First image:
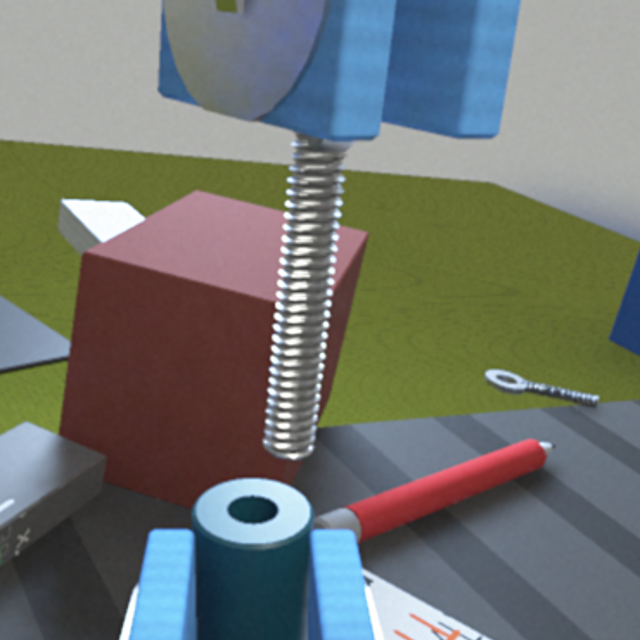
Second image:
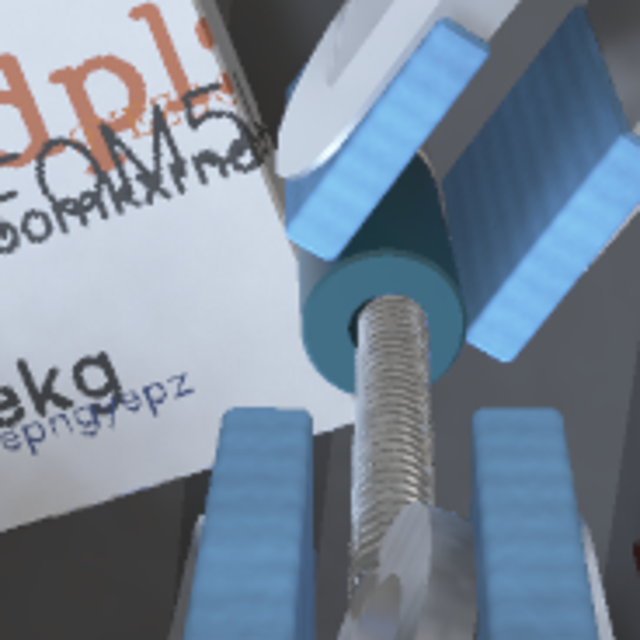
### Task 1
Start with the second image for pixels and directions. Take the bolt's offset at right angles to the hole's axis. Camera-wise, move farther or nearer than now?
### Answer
Farther

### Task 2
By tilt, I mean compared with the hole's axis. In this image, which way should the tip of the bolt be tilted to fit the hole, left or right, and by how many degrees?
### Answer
Left, 4 degrees

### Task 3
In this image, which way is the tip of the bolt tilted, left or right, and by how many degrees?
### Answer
Right, 4 degrees
